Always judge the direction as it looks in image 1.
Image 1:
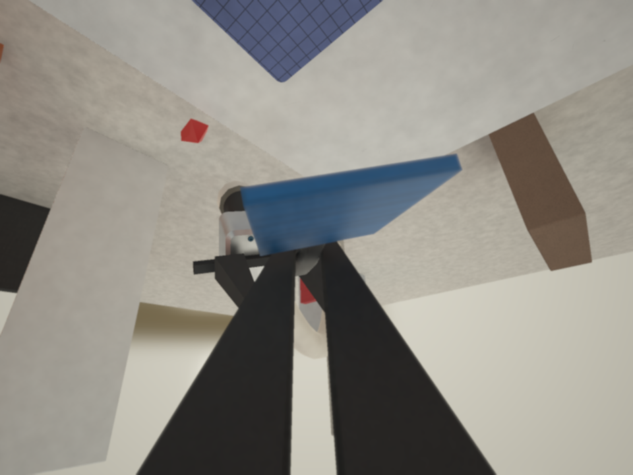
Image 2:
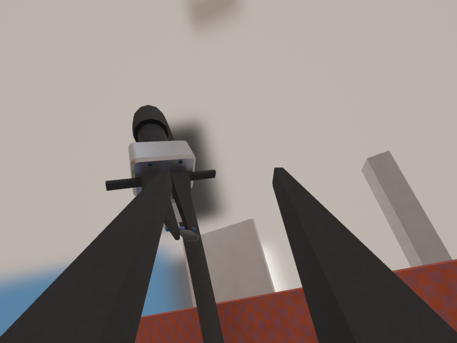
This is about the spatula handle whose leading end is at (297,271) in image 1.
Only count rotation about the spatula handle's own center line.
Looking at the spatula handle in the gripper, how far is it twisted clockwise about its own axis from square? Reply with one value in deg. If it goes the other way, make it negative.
-11
